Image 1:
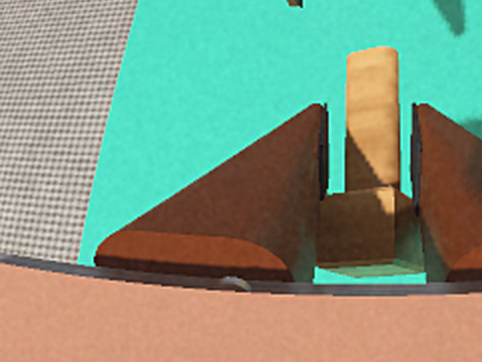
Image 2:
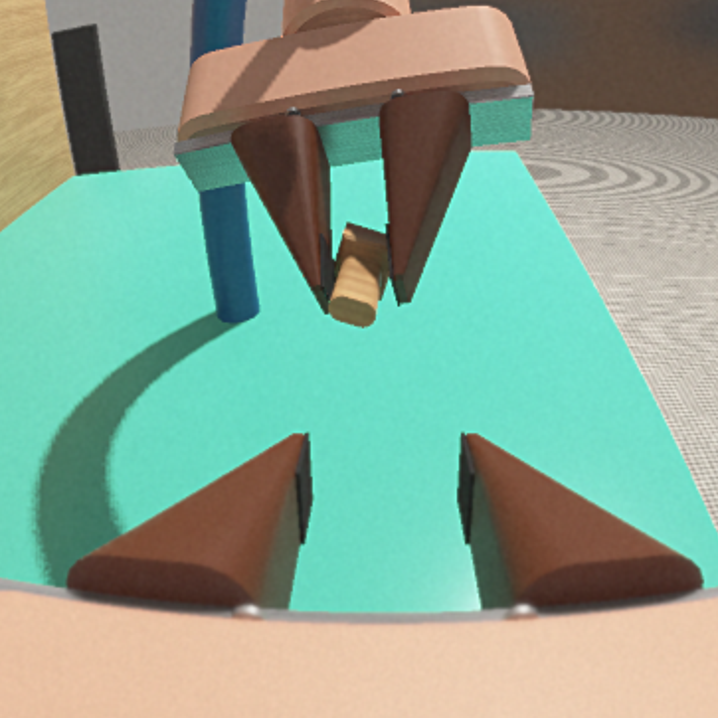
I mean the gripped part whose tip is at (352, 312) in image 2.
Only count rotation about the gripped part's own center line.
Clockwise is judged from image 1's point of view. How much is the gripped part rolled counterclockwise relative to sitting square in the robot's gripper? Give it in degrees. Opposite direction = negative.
26
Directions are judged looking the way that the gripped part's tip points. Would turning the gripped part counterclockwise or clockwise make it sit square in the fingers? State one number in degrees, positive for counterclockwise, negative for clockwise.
-26
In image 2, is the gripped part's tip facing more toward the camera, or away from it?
toward
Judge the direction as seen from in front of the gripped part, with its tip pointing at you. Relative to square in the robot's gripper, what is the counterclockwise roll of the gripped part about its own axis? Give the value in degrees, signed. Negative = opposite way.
-26
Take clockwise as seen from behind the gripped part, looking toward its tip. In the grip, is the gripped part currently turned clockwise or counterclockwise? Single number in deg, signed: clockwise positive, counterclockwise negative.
-26
